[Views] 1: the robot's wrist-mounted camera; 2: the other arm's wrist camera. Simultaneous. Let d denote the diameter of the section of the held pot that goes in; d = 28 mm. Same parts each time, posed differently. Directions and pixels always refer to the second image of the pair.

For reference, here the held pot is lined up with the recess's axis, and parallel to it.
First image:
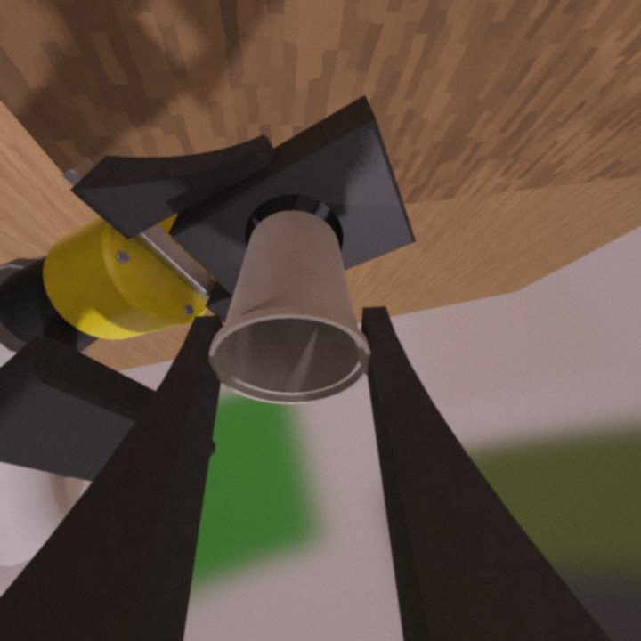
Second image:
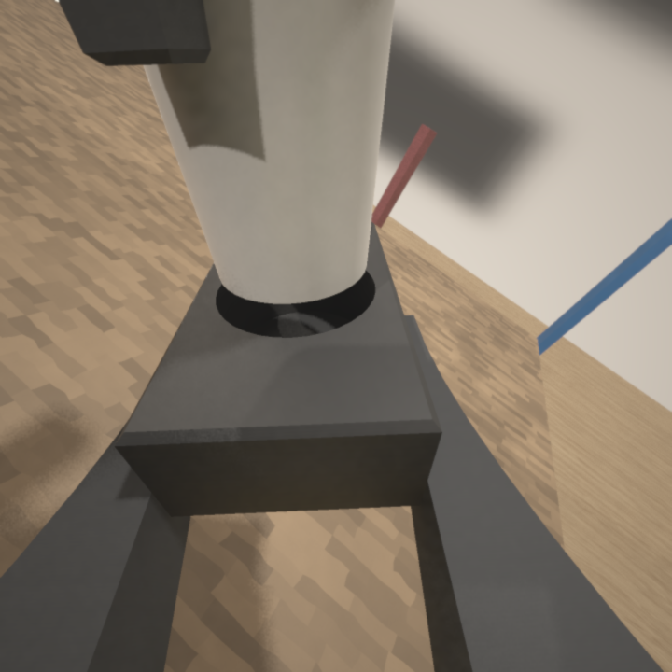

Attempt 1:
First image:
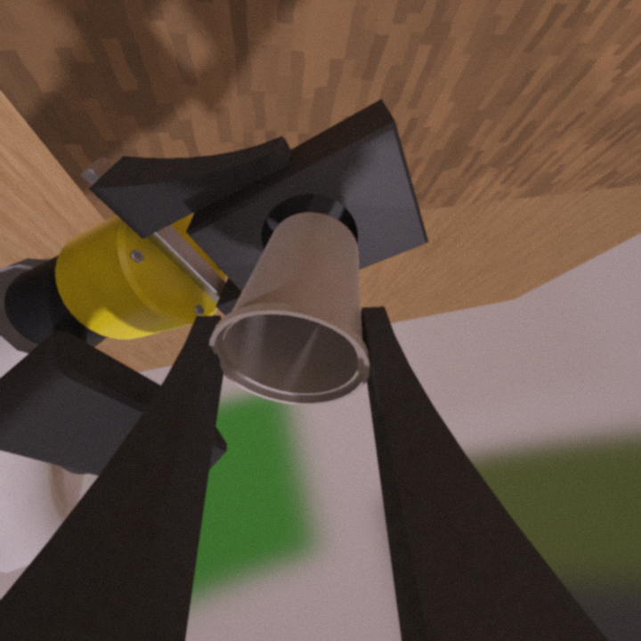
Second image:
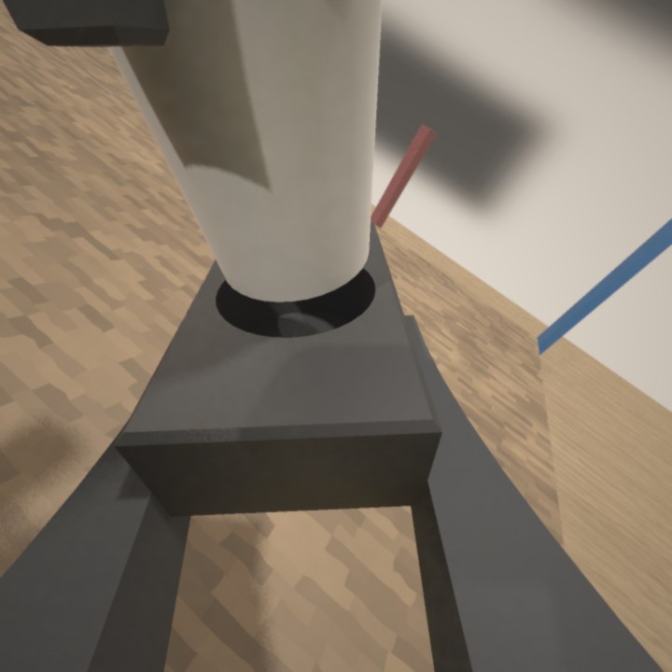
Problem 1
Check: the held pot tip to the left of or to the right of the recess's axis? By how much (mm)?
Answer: 1 mm right
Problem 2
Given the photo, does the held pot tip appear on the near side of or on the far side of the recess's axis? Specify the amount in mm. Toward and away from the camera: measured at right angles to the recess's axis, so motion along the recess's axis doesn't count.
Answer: 1 mm to the far side
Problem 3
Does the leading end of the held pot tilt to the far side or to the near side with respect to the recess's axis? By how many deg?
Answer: 7 degrees to the far side
